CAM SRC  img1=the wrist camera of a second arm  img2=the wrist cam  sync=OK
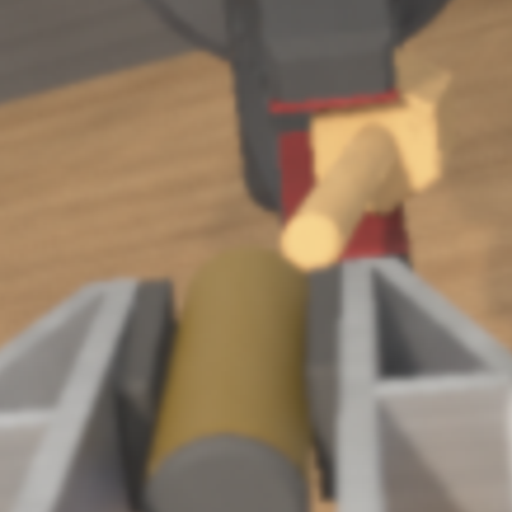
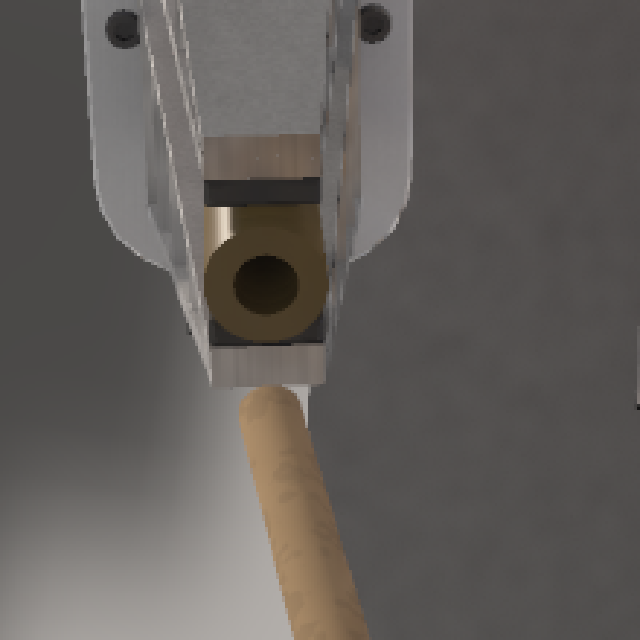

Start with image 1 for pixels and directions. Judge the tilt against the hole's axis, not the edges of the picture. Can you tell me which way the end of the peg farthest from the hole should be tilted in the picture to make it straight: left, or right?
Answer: Left

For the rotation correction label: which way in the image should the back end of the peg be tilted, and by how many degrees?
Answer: Left, 7.9°

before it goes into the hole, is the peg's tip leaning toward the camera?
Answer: yes

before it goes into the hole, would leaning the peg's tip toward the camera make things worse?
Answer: yes

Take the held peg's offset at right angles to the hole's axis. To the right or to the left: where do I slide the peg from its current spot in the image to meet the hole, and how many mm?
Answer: To the left, 4.0 mm

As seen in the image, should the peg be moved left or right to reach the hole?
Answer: Left

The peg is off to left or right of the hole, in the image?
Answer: Right

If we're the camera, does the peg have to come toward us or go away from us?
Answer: away from us

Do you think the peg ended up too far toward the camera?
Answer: Yes

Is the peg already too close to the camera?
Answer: Yes
